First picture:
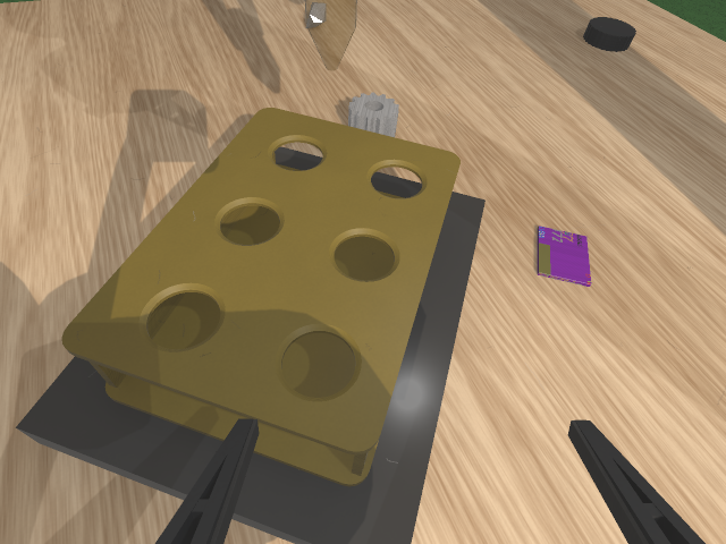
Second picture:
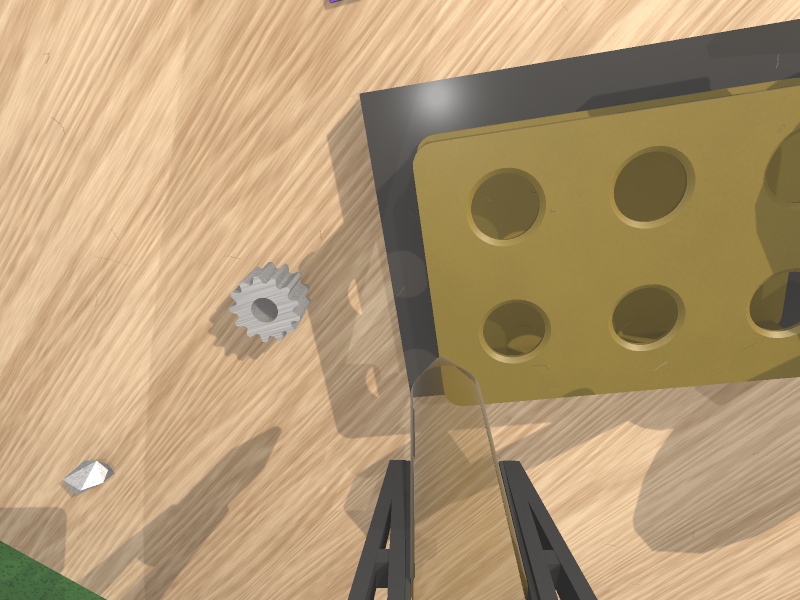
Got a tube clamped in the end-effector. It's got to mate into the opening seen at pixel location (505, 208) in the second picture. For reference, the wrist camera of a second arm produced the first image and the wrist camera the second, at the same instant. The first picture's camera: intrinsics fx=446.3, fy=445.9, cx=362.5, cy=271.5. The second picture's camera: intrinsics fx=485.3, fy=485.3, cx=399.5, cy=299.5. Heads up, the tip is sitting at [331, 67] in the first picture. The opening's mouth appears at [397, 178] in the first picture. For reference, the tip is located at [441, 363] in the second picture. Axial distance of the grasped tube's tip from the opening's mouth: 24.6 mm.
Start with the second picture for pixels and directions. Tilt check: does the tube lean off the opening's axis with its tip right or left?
Left

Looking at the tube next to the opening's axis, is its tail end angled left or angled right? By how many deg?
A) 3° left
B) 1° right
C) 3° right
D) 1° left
C

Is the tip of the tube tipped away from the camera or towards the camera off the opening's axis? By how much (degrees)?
Towards, 1°

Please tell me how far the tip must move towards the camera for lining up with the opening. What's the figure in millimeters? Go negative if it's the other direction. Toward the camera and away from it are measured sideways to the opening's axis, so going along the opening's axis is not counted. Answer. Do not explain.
+33.5

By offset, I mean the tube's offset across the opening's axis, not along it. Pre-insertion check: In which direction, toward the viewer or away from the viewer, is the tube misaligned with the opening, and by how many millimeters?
Away from the viewer, 33.5 mm
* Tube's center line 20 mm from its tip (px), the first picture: [331, 12]
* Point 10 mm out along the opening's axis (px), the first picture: [400, 156]
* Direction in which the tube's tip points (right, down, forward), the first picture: [-0.05, 0.59, 0.81]
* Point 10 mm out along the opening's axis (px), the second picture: [510, 216]
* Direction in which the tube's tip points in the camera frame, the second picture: [0.02, -0.39, 0.92]
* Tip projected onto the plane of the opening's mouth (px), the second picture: [441, 325]
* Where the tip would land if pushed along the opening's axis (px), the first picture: [330, 124]

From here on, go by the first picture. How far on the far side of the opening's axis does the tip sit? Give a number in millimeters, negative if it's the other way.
+31.8

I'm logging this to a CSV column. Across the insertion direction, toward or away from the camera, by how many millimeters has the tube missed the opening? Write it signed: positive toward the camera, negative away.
-31.8
